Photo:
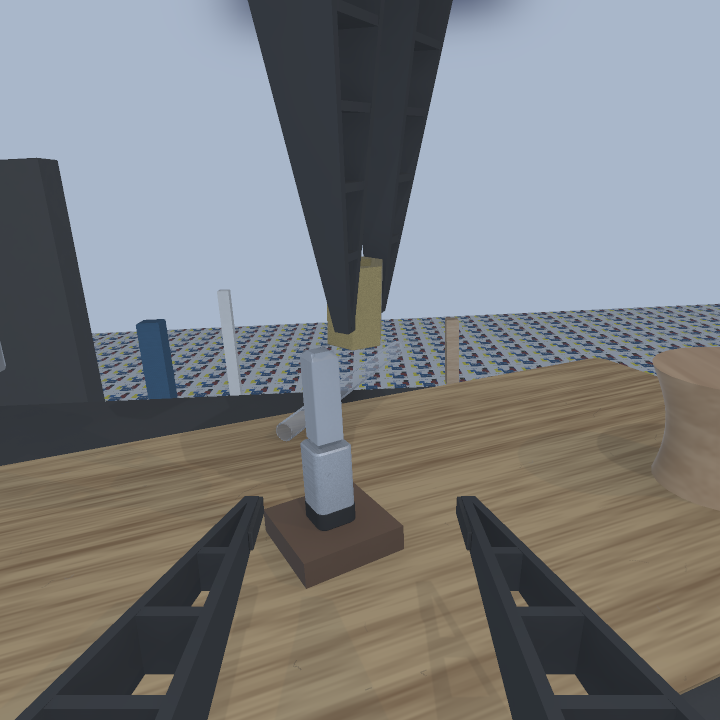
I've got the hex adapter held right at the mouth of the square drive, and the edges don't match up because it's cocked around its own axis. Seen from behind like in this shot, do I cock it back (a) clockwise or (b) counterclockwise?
b
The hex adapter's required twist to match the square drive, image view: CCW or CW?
CCW
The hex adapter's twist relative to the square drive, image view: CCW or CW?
CW
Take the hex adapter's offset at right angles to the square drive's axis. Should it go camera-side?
Yes.
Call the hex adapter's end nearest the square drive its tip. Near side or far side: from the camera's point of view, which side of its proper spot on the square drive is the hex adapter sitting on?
Far side
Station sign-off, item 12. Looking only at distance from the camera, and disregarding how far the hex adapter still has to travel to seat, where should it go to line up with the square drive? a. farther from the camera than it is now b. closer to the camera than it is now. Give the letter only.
b
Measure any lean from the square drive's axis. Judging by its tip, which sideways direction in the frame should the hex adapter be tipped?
Right
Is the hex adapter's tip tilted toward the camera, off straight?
No.
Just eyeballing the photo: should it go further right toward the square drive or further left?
It should go further left.
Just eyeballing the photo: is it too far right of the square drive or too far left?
It's too far right.
